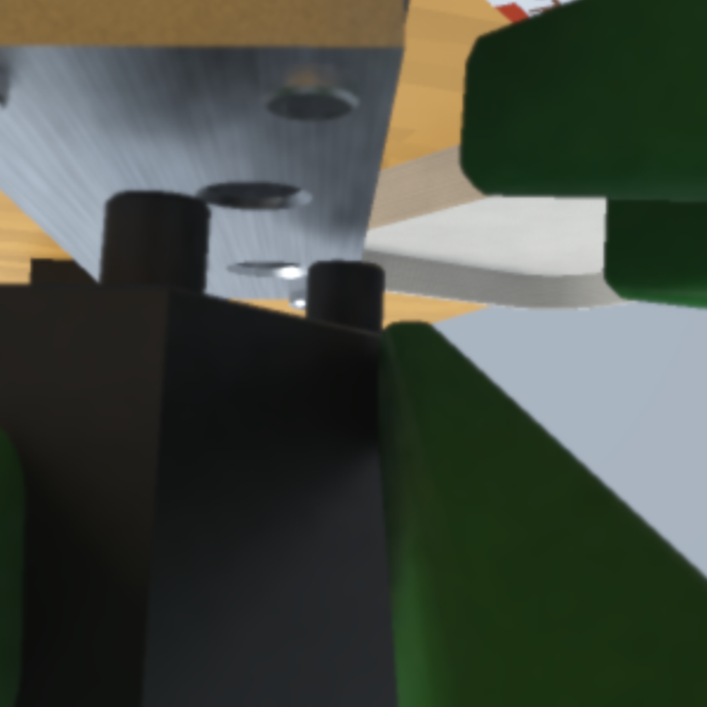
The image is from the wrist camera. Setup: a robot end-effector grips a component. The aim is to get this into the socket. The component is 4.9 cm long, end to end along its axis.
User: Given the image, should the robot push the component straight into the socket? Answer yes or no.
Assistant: No. Tilt the component's tail end 3.1° toward the camera, pivoting on its leading end. Twist it 25.3° clockwise, as seen from its tail end. Shift the component 14.6 mm away from the camera. Then slide it straight in.
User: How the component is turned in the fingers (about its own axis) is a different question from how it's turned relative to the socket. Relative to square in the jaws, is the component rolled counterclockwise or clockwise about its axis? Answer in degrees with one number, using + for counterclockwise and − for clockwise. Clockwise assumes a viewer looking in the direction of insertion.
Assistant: +25.4
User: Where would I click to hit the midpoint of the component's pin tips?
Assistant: [266, 237]
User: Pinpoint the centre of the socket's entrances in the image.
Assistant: [262, 238]
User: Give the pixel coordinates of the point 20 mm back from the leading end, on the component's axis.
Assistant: [253, 462]
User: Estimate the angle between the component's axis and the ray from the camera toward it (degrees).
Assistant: 81.1°
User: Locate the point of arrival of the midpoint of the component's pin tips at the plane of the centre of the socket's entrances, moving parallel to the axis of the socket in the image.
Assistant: [267, 205]
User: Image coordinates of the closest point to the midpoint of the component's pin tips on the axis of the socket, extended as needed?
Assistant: [261, 266]
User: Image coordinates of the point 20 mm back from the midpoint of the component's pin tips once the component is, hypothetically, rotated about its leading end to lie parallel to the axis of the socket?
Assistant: [260, 462]
